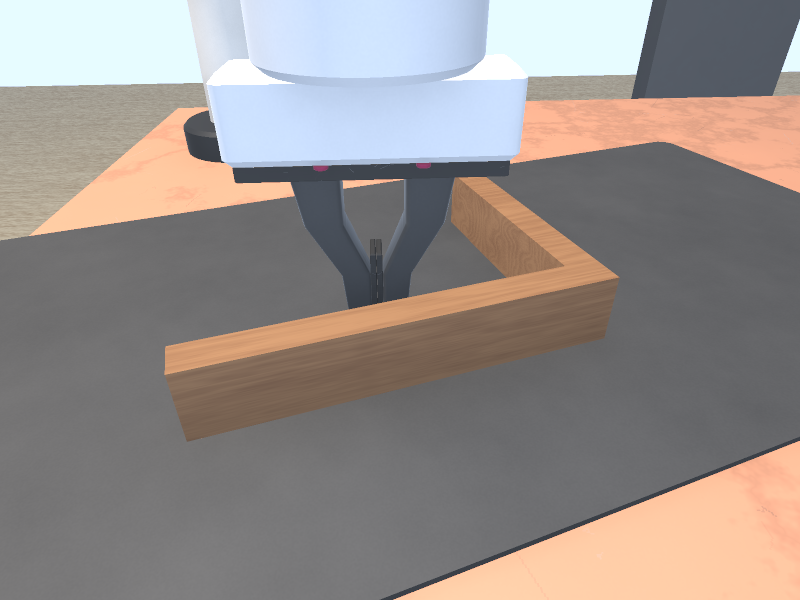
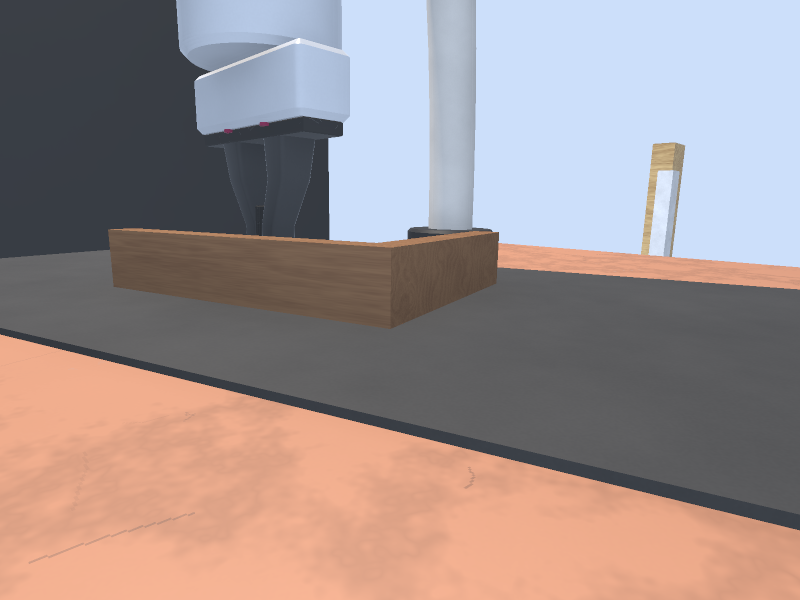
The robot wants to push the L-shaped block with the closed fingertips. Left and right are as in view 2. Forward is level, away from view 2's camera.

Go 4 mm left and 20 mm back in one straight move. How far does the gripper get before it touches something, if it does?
About 9 mm
